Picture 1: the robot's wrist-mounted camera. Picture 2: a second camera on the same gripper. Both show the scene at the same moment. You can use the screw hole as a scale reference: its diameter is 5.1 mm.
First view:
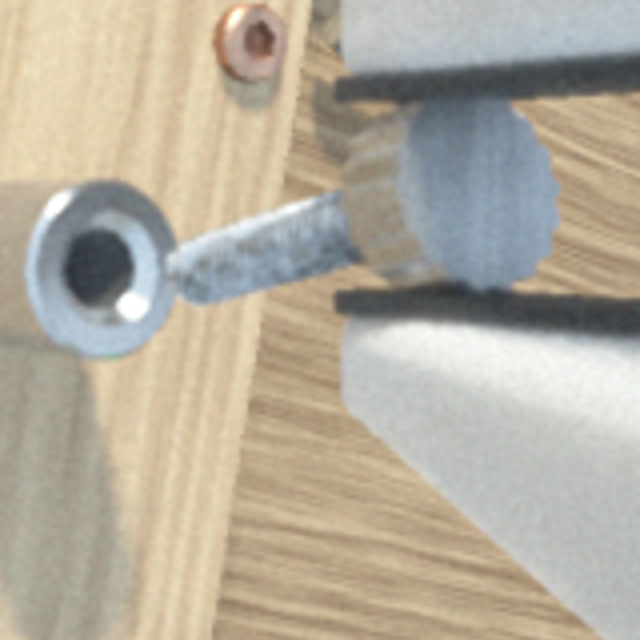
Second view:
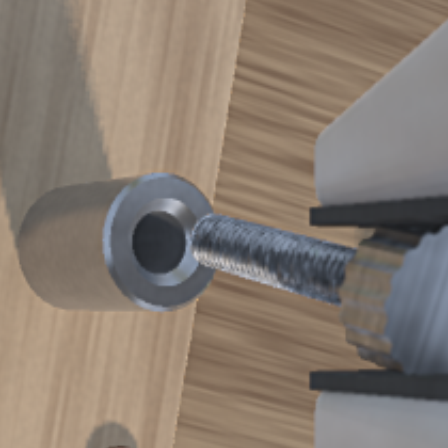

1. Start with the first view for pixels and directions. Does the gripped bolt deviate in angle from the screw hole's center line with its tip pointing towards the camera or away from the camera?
away

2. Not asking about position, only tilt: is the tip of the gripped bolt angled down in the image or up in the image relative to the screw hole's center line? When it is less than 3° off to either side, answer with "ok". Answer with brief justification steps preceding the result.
Tip at (195, 273)
20 mm back along its center line: (426, 203)
If it were straight, that would be at (441, 288)
The difference has a component of 84.0 px up in the image
At about 21.06 px/mm, that's 84.0 / 21.06 = 4.0 mm
Its tail end leans asin(4.0 / 20) = 12° that way, so its tip points down in the image
=> down

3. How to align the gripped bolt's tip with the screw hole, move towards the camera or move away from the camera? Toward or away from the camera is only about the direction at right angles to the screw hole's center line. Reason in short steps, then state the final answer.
The first view: tip at (195, 273), screw hole at (108, 269)
The second view: tip at (210, 239), screw hole at (166, 242)
Let g be the gap along the axis, d the offset away from the first view's camera, and s the offset downward in the first view
s ≈ -0.1 mm
In the first view it looks 4.9 mm out along the axis: 0.54 g + 0.84 d = 4.9
In the second view it looks 3.2 mm out along the axis: 0.55 g - 0.83 d + 0.12 s = 3.2
Solving: g = 7.4 mm, d = 1.1 mm
=> towards
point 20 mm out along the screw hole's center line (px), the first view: (322, 283)
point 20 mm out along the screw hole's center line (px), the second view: (333, 231)
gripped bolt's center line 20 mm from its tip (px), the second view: (402, 292)
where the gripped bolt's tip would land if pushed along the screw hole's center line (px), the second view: (154, 242)
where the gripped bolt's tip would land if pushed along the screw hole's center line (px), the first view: (123, 268)
